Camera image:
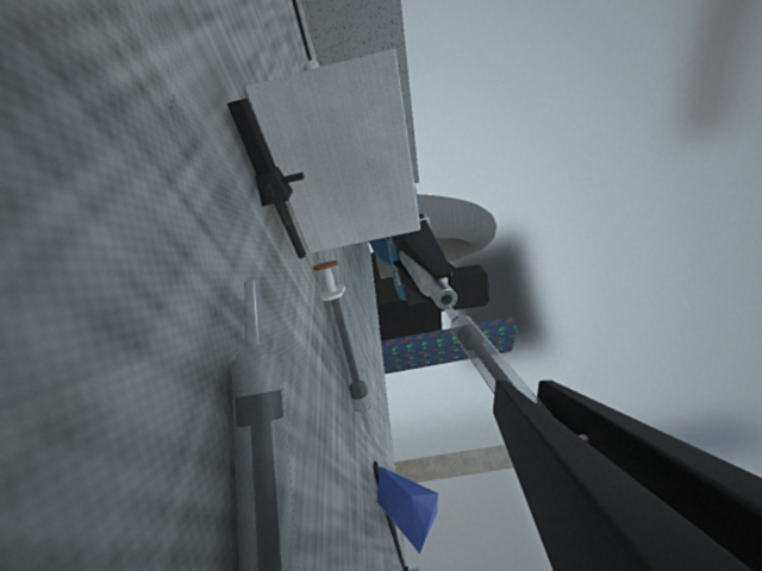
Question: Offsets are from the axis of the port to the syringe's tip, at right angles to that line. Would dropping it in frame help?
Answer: Yes
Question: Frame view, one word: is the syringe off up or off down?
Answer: up
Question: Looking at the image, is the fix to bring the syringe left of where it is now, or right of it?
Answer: The fix is to bring it right.
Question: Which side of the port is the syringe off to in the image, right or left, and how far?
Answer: Left, 9 mm
